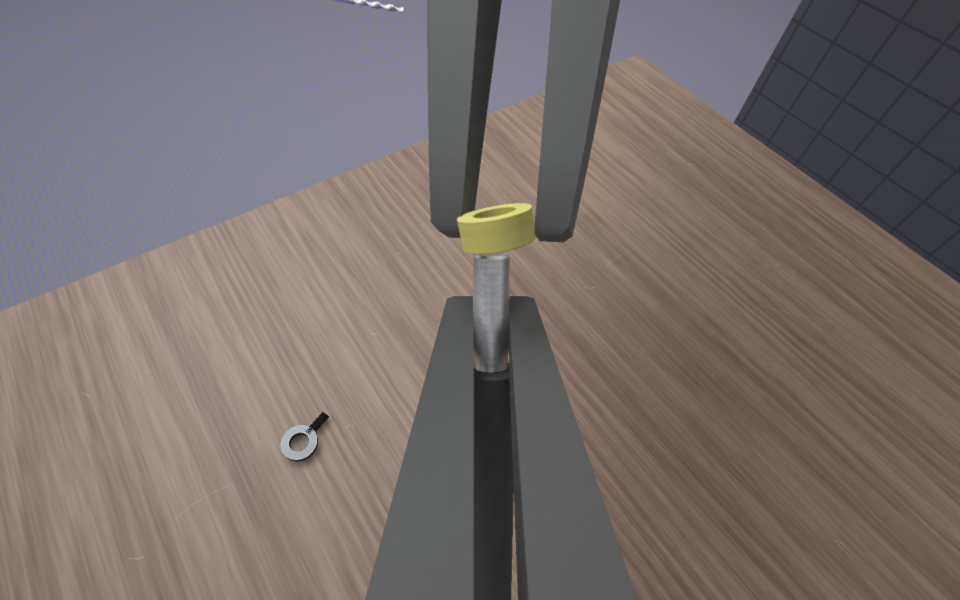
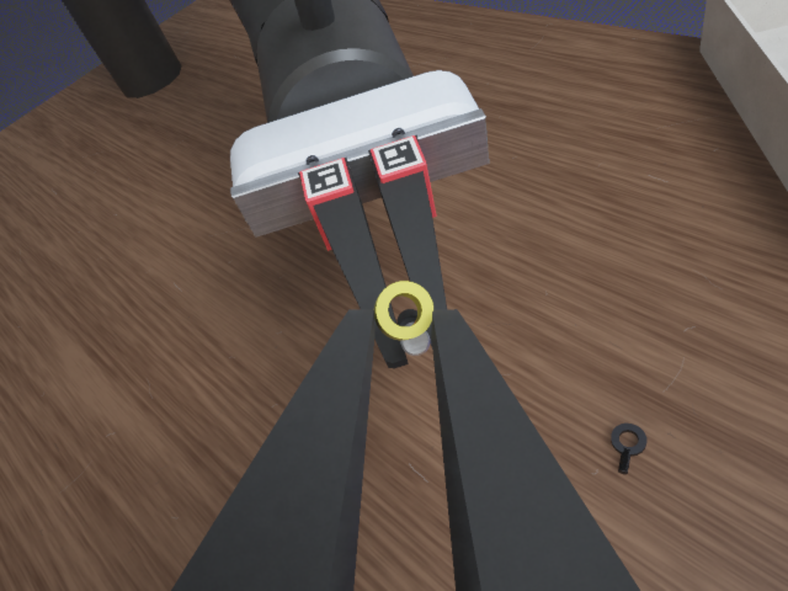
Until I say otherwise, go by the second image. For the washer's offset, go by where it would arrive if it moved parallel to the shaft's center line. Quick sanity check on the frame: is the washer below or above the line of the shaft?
Above

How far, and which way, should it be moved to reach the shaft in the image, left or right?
4.0 mm right

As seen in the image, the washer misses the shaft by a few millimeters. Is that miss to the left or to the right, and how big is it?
To the left, 4.0 mm

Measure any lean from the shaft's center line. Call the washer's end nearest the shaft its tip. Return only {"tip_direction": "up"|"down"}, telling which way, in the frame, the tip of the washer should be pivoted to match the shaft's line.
{"tip_direction": "up"}

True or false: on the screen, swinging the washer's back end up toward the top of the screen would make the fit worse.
True

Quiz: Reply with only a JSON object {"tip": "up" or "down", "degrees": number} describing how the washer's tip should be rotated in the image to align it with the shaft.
{"tip": "up", "degrees": 8}

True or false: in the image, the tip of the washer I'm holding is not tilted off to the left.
False

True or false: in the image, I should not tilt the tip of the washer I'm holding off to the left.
True
